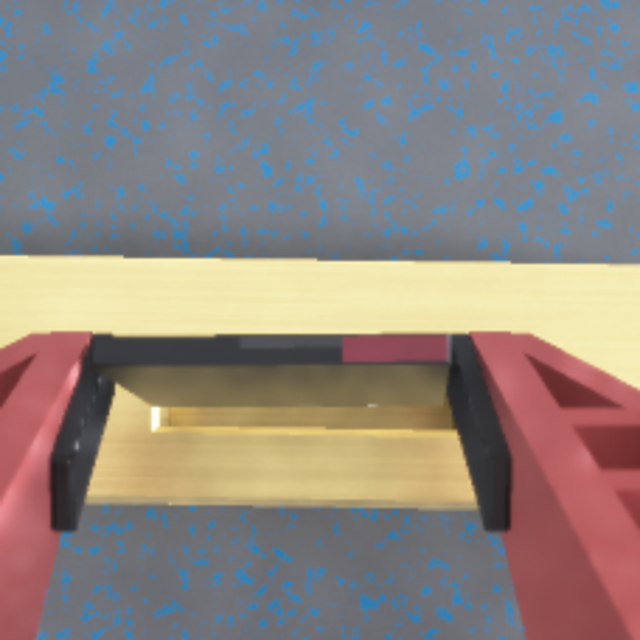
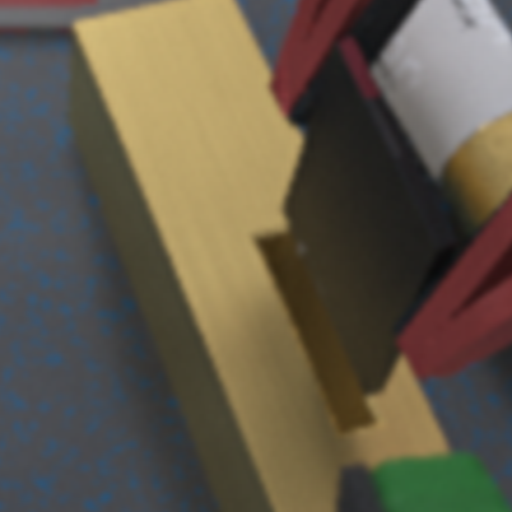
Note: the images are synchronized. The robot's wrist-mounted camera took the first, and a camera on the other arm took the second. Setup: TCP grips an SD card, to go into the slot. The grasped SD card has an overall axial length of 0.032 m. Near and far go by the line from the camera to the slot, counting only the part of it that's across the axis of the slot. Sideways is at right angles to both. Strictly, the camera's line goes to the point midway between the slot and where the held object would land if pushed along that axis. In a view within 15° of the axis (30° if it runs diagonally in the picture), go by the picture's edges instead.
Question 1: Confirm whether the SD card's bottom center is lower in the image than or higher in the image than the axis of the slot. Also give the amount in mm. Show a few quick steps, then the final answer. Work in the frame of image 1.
Bottom at (297, 394), slot at (310, 402)
Gap along the axis ≈ 7.4 mm
Pushed straight in, it lands at (298, 402)
Its miss has a component of 0.5 px toward the top of the picture
Scale that way ≈ 11.55 px/mm
Offset = 0.5 / 11.55 = 0.0 mm
Answer: 0.0 mm

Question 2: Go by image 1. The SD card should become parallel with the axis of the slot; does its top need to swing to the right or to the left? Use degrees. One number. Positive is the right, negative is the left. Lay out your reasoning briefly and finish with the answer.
Bottom at (297, 394)
30 mm back along its center line: (271, 353)
If it were straight, that would be at (294, 353)
The difference has a component of 23.4 px to the left
At about 14.81 px/mm, that's 23.4 / 14.81 = 1.6 mm
Its top leans asin(1.6 / 30) = 3° that way, so its bottom points to the right
Answer: 3

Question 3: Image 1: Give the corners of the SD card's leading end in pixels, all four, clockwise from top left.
(154, 382), (443, 380), (443, 406), (153, 407)

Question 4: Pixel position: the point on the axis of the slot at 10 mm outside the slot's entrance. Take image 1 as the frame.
(309, 391)

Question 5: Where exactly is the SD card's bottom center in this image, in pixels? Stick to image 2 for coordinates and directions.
(330, 299)

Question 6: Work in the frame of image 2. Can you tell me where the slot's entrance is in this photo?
(315, 326)

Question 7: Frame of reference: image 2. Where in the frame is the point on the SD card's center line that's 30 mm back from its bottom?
(390, 150)

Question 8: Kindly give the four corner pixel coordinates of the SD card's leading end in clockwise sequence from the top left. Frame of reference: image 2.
(280, 210), (297, 205), (382, 393), (364, 398)

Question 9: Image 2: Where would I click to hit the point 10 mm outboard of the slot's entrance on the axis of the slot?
(331, 279)

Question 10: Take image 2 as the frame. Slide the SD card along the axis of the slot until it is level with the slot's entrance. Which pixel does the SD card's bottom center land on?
(319, 334)

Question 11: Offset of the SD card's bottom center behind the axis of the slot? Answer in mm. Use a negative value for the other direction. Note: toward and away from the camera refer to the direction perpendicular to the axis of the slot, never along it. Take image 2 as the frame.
-0.8

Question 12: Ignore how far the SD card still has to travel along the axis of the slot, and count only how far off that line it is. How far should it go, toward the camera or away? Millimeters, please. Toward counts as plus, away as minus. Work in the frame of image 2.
-0.8 mm
